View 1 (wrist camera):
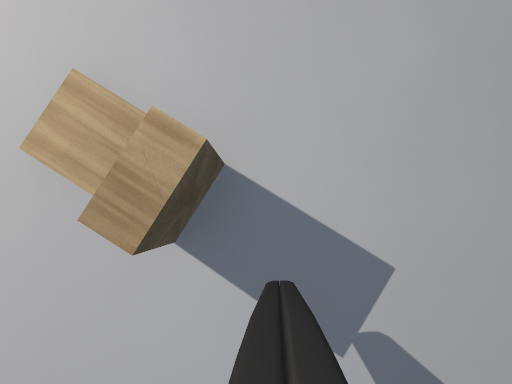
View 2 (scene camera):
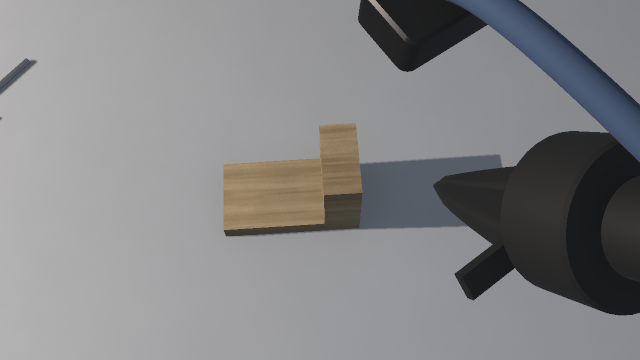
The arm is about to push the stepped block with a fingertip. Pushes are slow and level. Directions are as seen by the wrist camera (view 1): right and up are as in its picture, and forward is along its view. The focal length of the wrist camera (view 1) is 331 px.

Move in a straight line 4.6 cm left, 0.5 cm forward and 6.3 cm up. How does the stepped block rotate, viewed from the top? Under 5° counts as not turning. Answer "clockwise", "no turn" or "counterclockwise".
counterclockwise

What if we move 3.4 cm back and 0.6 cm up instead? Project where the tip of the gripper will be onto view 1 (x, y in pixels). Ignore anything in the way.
(287, 299)

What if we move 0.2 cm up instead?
(279, 280)

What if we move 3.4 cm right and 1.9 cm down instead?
(364, 333)
